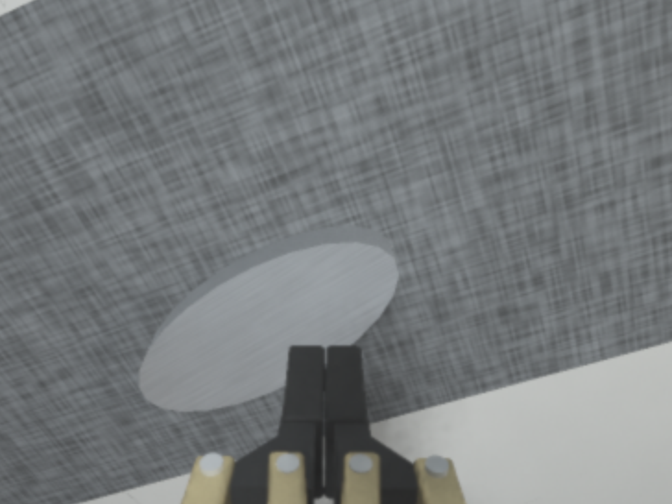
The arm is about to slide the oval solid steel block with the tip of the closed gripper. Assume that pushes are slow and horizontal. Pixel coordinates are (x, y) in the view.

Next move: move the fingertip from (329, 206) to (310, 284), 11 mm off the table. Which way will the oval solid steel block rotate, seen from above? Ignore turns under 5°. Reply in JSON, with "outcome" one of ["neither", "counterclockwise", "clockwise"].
{"outcome": "clockwise"}
